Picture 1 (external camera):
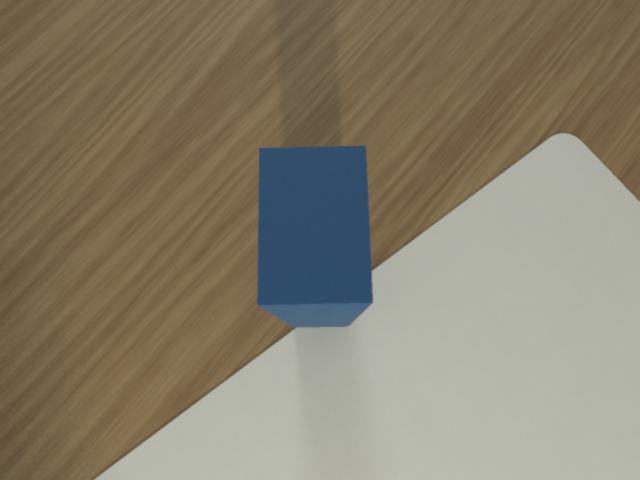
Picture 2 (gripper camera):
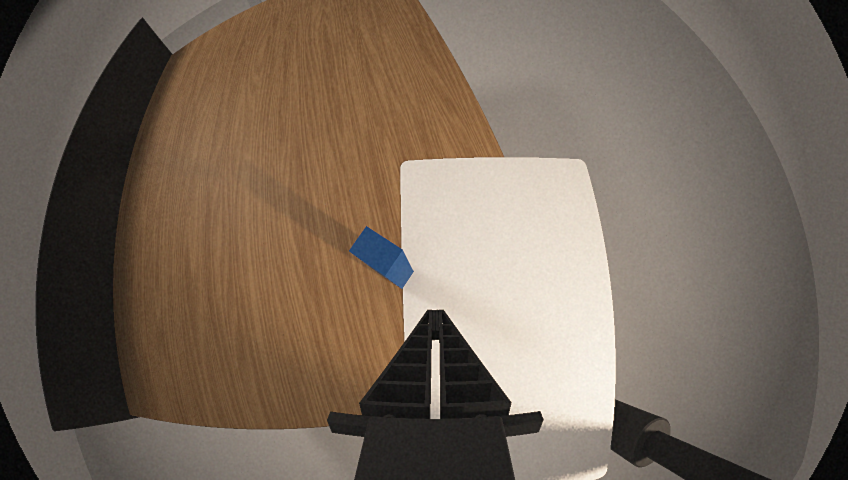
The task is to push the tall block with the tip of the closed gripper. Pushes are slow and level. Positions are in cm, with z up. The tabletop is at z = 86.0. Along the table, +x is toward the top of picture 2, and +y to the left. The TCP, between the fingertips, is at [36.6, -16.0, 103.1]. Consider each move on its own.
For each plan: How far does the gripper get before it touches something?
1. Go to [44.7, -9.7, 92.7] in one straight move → About 7.1 cm
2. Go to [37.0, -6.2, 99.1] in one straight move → All the way
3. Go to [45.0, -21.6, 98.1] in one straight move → All the way
